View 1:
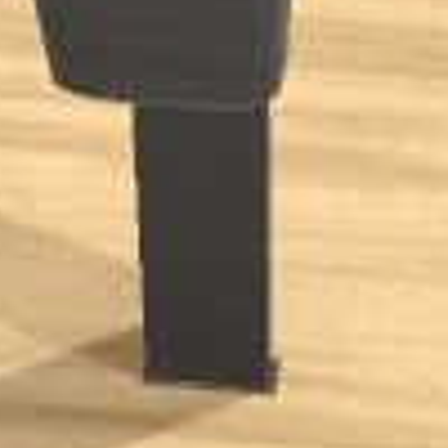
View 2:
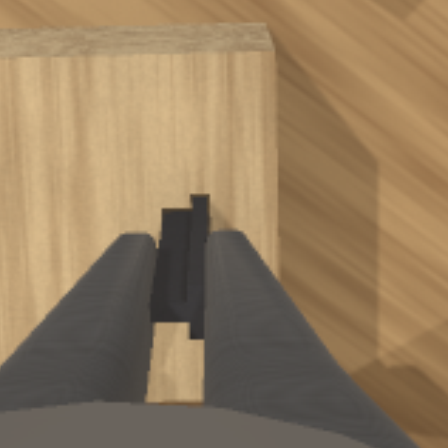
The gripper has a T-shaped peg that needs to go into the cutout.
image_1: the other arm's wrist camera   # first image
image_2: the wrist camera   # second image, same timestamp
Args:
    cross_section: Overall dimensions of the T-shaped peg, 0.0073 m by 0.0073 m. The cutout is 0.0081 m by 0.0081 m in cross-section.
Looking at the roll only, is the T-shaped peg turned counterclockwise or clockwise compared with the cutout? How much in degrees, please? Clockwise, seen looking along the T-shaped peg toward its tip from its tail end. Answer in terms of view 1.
0°
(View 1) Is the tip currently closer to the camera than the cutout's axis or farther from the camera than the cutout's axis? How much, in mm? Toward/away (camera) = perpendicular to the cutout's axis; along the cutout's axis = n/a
0.0 mm
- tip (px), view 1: (215, 341)
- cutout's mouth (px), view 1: (216, 343)
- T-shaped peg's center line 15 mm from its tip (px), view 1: (209, 147)
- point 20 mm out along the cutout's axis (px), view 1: (206, 80)
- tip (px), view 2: (186, 219)
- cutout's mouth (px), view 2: (186, 218)
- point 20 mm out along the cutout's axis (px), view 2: (183, 254)
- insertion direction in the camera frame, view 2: [-0.02, -0.21, 0.98]
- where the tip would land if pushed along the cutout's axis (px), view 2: (186, 218)
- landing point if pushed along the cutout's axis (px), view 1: (215, 343)
